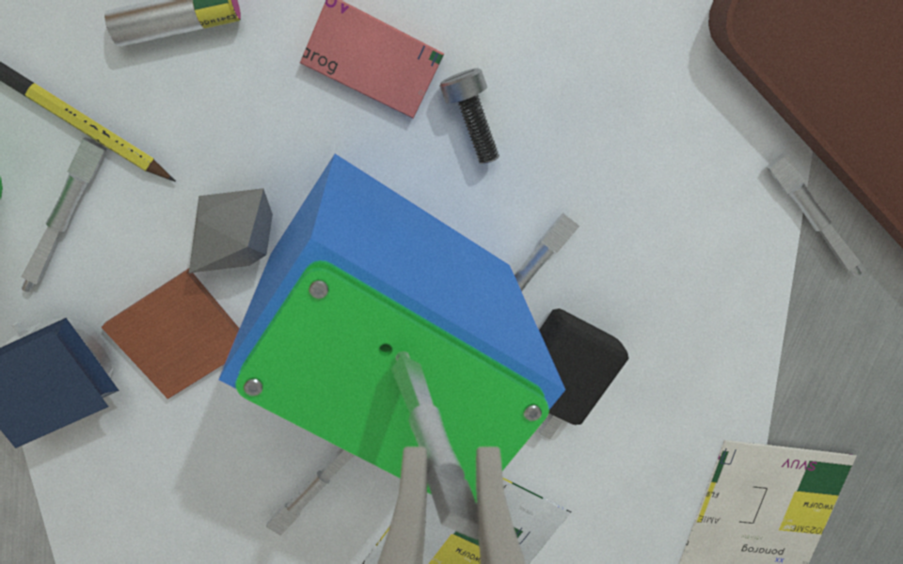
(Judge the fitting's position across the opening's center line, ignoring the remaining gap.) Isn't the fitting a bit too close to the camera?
No
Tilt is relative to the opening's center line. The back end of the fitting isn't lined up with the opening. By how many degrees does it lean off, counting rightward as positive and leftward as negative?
+8°
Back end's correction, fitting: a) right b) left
b
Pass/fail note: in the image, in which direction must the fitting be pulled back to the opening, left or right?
Left
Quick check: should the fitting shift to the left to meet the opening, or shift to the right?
It should shift to the left.
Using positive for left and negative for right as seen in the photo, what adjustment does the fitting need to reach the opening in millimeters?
+5.0 mm
